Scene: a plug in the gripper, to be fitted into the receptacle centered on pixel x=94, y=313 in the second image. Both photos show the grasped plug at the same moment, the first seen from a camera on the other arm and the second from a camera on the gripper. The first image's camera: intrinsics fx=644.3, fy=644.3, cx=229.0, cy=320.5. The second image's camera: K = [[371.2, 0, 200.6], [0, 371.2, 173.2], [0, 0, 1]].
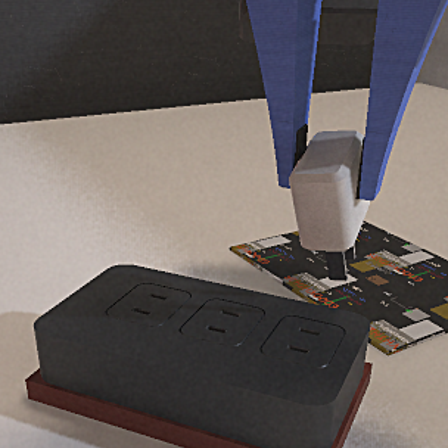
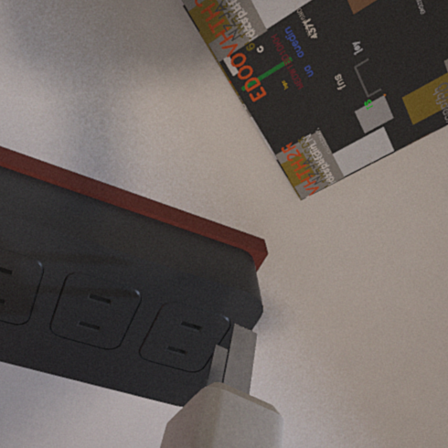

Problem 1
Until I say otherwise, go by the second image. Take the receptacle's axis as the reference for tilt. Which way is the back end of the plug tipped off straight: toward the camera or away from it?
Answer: The back end is tipped away from the camera.

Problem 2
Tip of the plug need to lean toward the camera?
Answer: No

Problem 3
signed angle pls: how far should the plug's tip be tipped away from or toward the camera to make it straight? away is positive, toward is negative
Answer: +11.8°

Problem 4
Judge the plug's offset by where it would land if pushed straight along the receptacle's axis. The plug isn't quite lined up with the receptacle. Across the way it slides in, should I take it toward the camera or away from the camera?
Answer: away

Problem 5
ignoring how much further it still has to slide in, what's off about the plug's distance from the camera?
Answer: it's too close

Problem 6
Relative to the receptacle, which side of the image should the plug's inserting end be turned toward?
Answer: Left

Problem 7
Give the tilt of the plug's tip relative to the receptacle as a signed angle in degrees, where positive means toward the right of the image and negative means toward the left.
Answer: +12.4°

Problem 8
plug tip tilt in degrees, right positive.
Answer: 12.4

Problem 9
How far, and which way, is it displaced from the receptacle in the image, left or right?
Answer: 41.0 mm right

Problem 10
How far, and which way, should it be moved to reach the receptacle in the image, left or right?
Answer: 41.0 mm left

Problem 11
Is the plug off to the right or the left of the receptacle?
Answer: It's off to the right.
